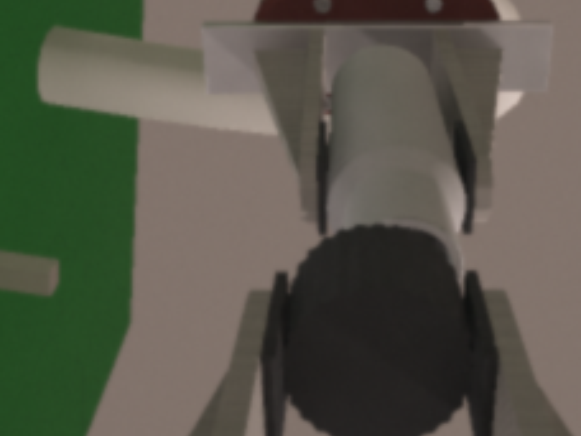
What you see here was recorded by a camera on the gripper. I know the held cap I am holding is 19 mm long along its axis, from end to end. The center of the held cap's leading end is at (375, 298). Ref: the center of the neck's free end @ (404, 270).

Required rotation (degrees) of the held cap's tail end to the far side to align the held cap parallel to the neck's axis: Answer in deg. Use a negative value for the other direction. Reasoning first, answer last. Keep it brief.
If it were straight, the held cap would be seen about 34° from end-on
It's seen about 33° from end-on
Its tail end leans 34 - 33 = 1° to the near side, so its leading end points to the far side
So: 1
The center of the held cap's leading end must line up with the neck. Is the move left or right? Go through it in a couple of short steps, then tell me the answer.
Leading end at (375, 298), neck at (404, 270)
Gap along the axis ≈ 14.8 mm
Pushed straight on, it lands at (372, 251)
Its miss has a component of 29.5 px left
Scale that way ≈ 5.53 px/mm
Offset = 29.5 / 5.53 = 5.3 mm
So: Right
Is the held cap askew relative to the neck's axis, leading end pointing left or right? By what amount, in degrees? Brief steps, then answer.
Leading end at (375, 298)
10 mm back along its center line: (376, 334)
If it were straight, that would be at (377, 335)
The difference has a component of 1.0 px left
At about 6.56 px/mm, that's 1.0 / 6.56 = 0.2 mm
Its tail end leans asin(0.2 / 10) = 1° that way, so its leading end points right
So: Right, 1°
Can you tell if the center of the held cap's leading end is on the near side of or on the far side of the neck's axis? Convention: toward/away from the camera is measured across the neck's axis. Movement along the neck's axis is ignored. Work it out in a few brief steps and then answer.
Leading end at (375, 298), neck at (404, 270)
Gap along the axis ≈ 14.8 mm
Pushed straight on, it lands at (372, 251)
Its miss has a component of 21.8 px to the near side
Scale that way ≈ 4.74 px/mm
Offset = 21.8 / 4.74 = 4.6 mm
So: Near side
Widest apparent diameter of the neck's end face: 116 px
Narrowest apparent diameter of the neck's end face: 98 px
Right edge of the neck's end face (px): (461, 265)
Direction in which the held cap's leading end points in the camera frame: [-0.02, -0.40, 0.92]
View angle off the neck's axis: 33°
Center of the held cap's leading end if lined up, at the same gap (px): (410, 318)
